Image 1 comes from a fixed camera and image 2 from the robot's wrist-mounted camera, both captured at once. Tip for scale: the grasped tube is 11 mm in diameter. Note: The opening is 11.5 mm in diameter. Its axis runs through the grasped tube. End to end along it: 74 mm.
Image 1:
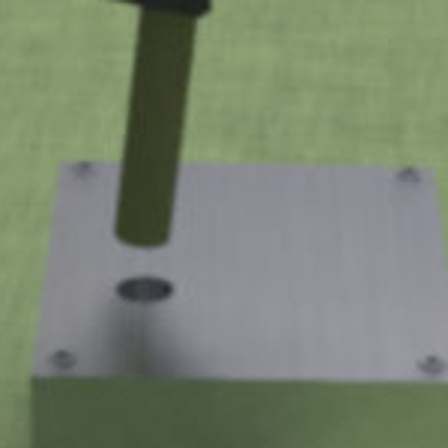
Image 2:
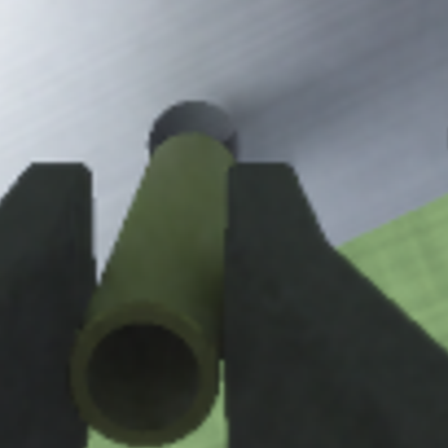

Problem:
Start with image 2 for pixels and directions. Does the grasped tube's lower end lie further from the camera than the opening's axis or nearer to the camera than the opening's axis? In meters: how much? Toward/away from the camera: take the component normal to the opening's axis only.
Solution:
Further, 0.001 m
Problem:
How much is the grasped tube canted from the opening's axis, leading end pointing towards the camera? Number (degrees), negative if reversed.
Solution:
-6.1
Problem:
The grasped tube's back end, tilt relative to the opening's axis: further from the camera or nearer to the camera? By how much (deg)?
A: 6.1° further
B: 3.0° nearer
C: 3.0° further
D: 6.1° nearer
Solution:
D
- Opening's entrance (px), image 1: (145, 289)
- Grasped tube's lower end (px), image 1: (141, 235)
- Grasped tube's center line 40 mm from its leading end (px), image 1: (165, 45)
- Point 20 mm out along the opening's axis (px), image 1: (145, 195)
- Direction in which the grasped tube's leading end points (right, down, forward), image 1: [-0.14, 0.88, 0.46]
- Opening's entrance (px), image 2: (194, 146)
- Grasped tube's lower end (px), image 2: (192, 179)
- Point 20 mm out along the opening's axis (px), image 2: (189, 195)
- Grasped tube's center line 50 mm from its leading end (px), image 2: (164, 291)
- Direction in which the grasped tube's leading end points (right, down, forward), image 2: [0.02, -0.27, 0.96]
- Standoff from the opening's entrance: 0.011 m
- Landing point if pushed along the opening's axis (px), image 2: (194, 152)
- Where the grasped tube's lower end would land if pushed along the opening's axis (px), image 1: (141, 288)
